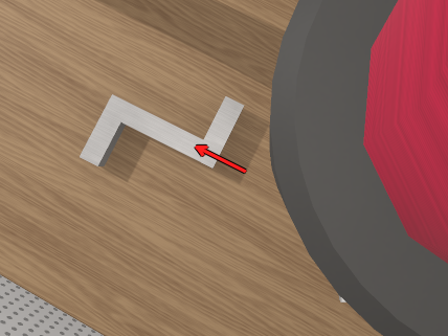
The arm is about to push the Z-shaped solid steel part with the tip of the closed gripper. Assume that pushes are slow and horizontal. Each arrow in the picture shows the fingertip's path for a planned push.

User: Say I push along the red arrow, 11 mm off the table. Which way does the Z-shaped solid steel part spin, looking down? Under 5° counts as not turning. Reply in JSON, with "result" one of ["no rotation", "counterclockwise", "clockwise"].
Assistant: {"result": "no rotation"}

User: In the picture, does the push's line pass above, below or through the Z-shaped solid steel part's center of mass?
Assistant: Through it

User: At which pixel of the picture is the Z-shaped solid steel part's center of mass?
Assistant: (163, 132)

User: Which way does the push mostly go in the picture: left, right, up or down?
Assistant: left

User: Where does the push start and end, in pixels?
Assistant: From (244, 171) to (197, 147)
